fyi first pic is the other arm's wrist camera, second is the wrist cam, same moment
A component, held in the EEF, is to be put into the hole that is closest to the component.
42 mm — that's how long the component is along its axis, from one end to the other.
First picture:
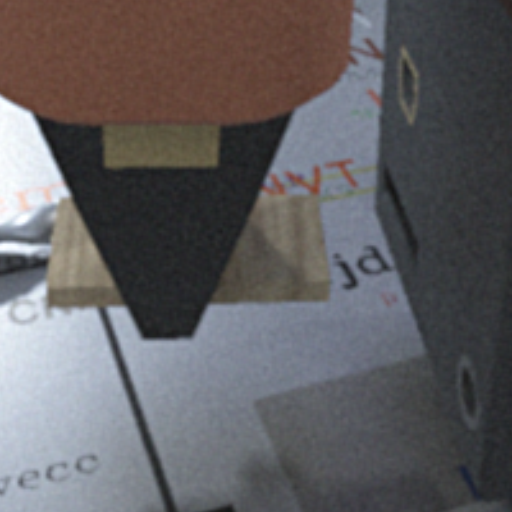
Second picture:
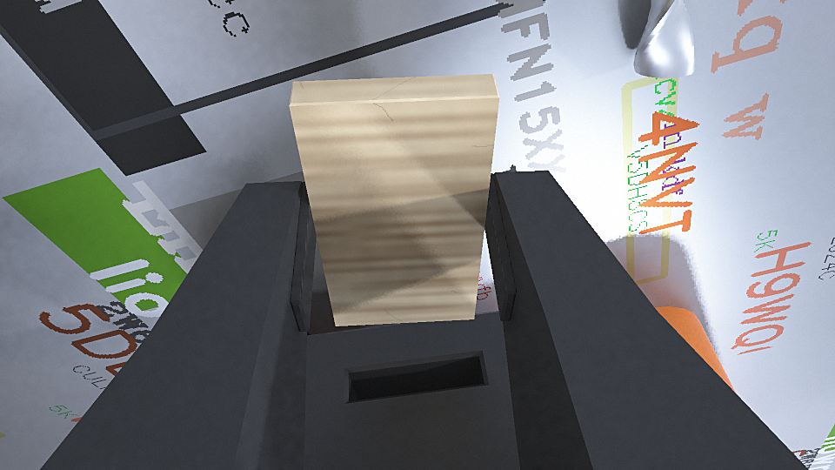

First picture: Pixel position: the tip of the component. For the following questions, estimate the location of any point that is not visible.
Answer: [323, 245]

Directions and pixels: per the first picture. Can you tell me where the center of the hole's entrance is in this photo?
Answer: [399, 215]

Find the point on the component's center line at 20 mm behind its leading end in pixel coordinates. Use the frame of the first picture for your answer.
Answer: [197, 248]

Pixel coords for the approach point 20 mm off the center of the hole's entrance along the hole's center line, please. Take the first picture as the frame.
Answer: [275, 227]

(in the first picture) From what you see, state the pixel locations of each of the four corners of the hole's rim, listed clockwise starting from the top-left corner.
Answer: [384, 163], [417, 245], [415, 272], [383, 189]

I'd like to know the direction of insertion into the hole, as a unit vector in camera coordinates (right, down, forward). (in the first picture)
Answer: [0.97, -0.07, 0.21]

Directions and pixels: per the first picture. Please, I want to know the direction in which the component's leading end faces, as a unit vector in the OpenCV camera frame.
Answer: [0.99, 0.00, 0.17]

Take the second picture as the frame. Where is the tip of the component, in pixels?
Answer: [404, 312]

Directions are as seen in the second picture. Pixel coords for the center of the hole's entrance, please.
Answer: [414, 376]

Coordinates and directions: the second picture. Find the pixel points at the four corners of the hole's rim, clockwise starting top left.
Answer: [347, 371], [479, 354], [484, 381], [348, 399]

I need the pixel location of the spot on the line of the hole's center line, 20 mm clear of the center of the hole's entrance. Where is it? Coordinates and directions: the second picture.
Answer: [402, 306]

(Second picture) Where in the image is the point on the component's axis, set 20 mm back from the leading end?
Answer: [400, 228]

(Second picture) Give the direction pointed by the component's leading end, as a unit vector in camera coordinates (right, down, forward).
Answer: [0.01, 0.65, 0.76]

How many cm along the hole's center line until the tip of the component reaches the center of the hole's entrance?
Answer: 1.22 cm

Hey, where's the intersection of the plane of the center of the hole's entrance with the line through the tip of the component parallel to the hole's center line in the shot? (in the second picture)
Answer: [411, 353]

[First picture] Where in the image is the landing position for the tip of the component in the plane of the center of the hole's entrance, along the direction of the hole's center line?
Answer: [397, 238]

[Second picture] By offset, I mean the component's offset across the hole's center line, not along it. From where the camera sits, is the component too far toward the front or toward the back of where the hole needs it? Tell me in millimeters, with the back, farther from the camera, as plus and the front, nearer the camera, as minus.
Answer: +4.5 mm

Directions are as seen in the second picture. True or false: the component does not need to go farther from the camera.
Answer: True

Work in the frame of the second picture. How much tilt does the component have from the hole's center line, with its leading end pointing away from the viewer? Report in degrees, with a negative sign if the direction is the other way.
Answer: 2

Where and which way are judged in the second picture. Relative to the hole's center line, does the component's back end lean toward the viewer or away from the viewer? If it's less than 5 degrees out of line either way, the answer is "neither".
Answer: neither

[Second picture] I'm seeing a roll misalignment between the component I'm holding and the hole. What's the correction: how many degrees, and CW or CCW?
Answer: 3° CCW

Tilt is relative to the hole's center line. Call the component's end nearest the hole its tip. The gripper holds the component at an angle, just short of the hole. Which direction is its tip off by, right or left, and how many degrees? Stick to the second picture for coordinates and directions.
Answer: Left, 4 degrees
